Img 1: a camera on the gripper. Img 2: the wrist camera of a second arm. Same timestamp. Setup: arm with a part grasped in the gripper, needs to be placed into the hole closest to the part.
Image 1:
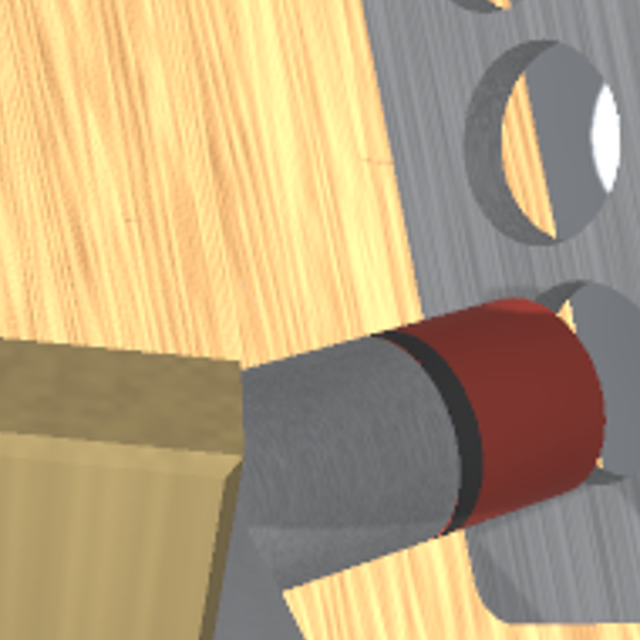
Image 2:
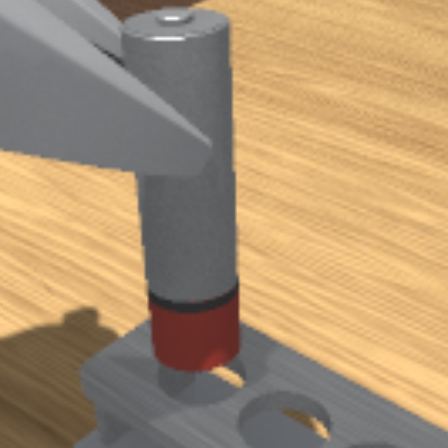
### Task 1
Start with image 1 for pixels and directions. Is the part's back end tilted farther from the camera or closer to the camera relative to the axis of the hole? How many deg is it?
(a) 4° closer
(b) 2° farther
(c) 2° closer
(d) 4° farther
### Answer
d

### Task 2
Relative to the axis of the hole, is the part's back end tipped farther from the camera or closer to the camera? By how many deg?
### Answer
Farther, 4°

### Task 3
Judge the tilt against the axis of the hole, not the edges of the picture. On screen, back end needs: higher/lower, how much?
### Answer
Higher, 6°

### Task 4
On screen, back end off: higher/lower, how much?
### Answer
Lower, 6°

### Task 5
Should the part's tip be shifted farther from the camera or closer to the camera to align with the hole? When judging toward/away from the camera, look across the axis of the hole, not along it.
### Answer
Farther
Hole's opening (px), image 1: [584, 383]
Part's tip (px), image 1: [530, 396]
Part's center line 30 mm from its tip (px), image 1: [257, 481]
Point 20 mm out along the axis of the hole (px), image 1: [422, 411]
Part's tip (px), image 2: [196, 348]
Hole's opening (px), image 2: [201, 374]
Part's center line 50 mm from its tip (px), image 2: [180, 110]
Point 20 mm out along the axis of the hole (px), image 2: [198, 300]
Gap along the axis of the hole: 7.8 mm
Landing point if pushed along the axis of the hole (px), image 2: [198, 375]
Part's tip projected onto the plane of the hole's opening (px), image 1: [591, 385]
